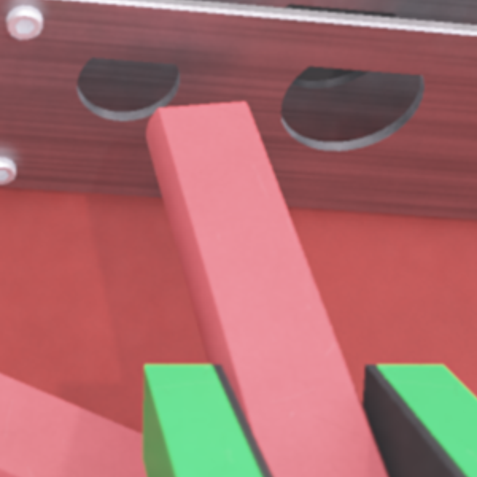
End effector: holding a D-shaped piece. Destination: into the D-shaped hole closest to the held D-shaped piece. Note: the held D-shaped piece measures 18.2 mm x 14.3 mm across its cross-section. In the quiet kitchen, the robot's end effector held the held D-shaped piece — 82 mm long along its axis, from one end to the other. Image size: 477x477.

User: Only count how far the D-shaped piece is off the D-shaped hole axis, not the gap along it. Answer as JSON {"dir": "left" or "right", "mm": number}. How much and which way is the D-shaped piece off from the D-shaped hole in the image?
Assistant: {"dir": "right", "mm": 10.7}
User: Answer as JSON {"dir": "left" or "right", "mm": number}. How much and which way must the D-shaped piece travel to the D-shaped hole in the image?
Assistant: {"dir": "left", "mm": 10.7}
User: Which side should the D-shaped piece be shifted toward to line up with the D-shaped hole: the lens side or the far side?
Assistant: the lens side
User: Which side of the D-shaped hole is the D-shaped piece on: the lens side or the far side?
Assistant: the far side
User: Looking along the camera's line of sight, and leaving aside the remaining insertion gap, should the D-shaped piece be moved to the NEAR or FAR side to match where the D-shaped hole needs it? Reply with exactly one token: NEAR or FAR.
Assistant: NEAR
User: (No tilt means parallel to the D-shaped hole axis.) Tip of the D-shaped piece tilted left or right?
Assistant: Left
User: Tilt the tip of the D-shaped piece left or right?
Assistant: Right
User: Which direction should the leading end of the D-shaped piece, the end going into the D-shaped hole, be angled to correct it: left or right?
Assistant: right
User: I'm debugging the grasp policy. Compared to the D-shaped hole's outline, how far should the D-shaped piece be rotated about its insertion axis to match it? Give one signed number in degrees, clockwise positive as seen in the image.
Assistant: 7°
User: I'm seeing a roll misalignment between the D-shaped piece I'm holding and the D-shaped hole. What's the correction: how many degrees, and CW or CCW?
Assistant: 7° CW
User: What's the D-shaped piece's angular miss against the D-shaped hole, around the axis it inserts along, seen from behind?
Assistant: 7 degrees counterclockwise
